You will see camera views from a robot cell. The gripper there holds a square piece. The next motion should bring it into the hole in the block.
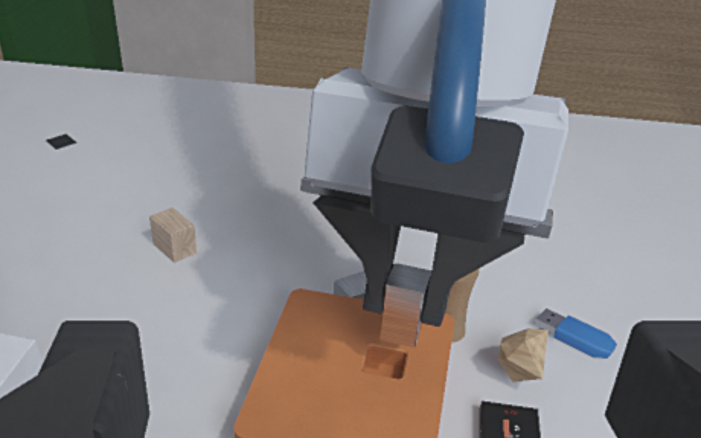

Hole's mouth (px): (384, 360)
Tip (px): (401, 332)
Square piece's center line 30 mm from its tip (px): (408, 279)
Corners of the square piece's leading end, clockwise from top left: (387, 316), (422, 324), (415, 348), (379, 339)
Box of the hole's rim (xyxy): [361, 344, 407, 378]
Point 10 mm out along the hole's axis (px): (386, 345)
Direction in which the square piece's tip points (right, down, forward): [0.00, 0.76, 0.65]
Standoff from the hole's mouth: 19.4 mm
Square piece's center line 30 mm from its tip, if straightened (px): (408, 279)
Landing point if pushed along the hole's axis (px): (396, 362)
